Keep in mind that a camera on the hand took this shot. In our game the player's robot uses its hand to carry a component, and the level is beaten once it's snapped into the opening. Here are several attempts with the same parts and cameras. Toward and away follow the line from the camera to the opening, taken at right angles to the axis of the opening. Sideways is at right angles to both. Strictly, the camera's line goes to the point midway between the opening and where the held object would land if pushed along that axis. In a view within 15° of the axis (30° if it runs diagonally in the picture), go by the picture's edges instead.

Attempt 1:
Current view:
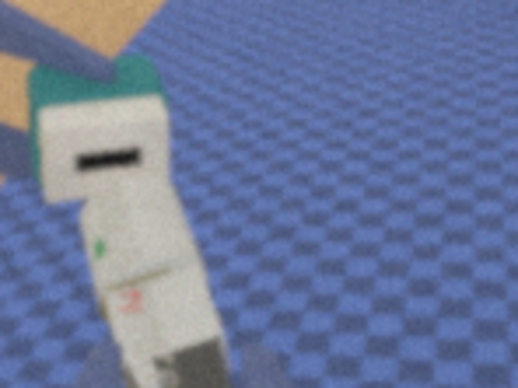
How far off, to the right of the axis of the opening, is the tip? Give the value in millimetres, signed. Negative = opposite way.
1.1

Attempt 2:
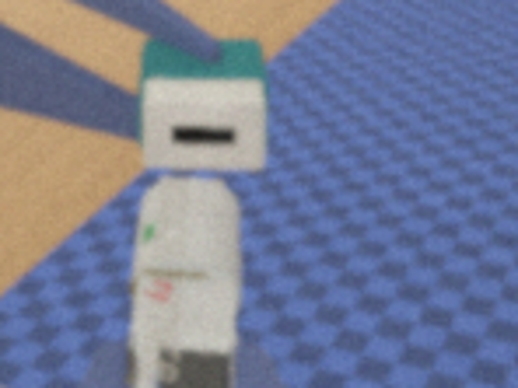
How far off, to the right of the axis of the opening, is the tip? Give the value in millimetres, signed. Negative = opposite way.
-2.7

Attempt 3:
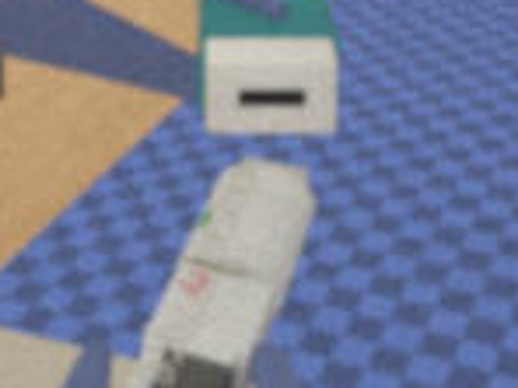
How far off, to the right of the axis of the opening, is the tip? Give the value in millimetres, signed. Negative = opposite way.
-1.1

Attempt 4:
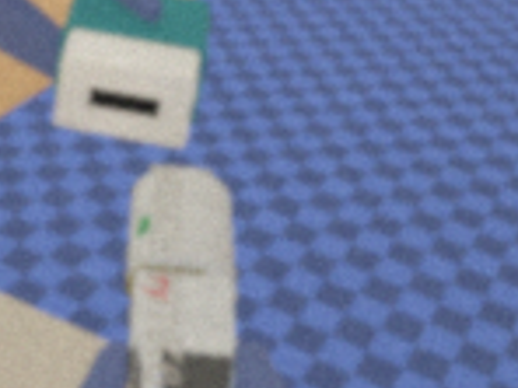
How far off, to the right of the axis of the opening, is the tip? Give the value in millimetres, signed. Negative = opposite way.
12.2

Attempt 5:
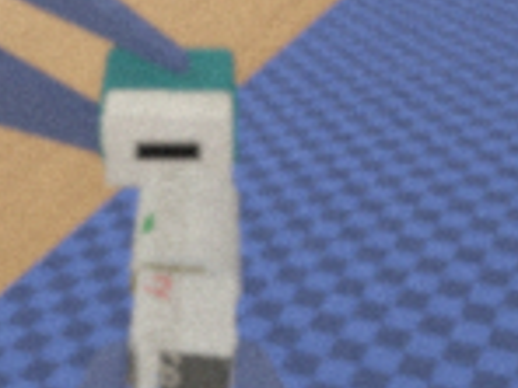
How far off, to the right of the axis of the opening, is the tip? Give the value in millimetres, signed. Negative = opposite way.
4.2

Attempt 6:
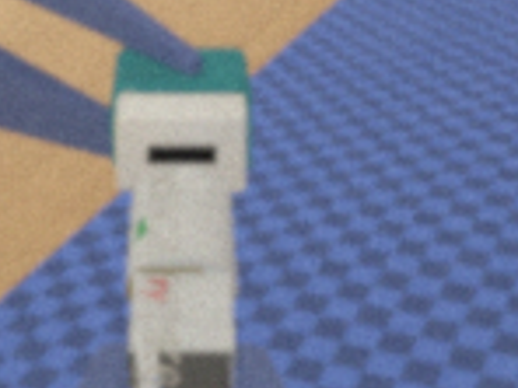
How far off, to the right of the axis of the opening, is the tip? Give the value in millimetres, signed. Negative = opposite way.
0.0

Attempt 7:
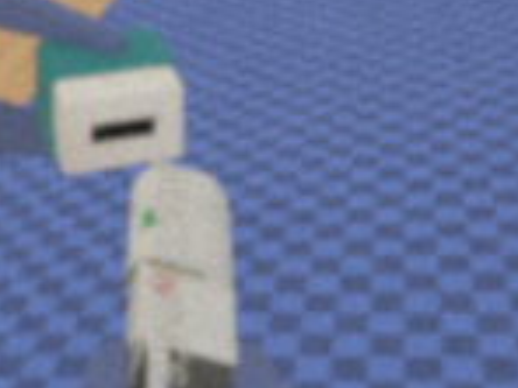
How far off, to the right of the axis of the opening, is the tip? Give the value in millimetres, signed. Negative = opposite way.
5.7

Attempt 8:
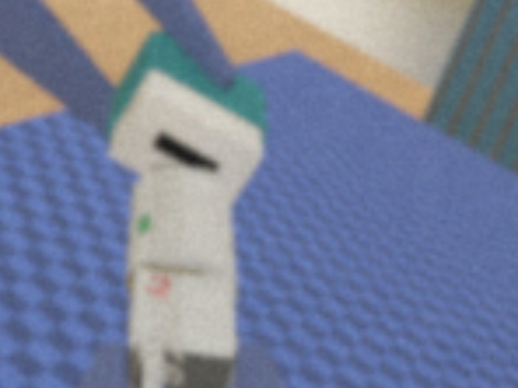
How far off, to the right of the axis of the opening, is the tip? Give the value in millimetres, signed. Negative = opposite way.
-0.7
